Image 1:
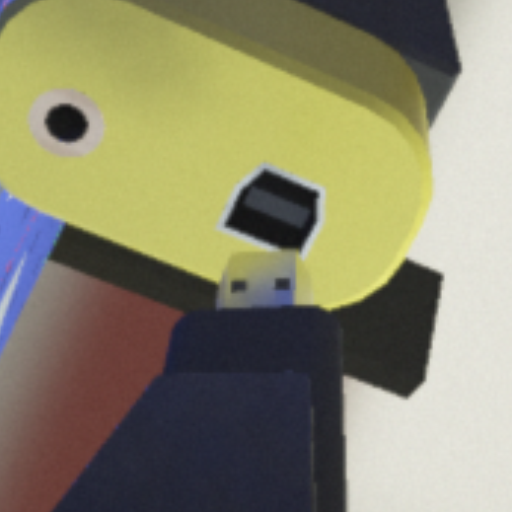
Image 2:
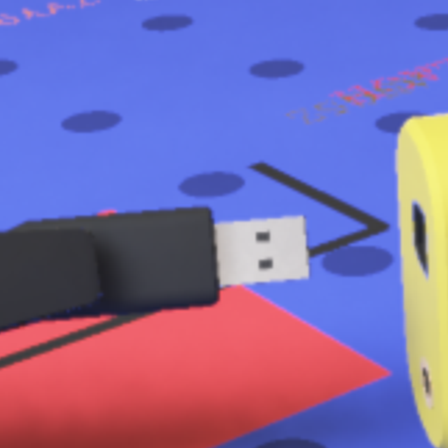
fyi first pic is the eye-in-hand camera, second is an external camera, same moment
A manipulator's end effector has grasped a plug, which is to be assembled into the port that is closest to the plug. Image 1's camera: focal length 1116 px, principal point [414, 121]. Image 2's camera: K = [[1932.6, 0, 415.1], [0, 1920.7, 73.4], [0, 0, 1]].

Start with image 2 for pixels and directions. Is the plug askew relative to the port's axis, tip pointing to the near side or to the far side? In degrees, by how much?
far side, 1°
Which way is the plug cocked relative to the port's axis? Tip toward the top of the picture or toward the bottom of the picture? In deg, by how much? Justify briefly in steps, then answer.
Tip at [304, 248]
20 mm back along its center line: [150, 261]
If it were straight, that would be at [150, 268]
The difference has a component of 6.4 px toward the top of the picture
At about 7.77 px/mm, that's 6.4 / 7.77 = 0.8 mm
Its rear end leans asin(0.8 / 20) = 2° that way, so its tip points toward the bottom of the picture
So: down, 2°
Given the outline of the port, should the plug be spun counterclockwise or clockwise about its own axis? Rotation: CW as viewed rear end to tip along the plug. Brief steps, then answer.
Across its tip, its midline runs from [301, 217] to [307, 278]
Matched to the port, that would run from [304, 220] to [305, 276]
So it's rolled about 27° counterclockwise
So: clockwise
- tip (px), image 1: [266, 286]
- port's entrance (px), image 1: [276, 211]
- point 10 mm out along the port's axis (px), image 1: [268, 260]
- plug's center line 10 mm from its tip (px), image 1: [261, 353]
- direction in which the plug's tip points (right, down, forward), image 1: [-0.08, -0.40, 0.91]
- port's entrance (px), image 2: [420, 235]
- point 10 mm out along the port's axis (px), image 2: [345, 245]
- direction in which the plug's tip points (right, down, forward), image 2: [0.98, -0.07, 0.20]
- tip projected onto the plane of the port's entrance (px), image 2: [419, 233]
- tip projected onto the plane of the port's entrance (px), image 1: [279, 206]
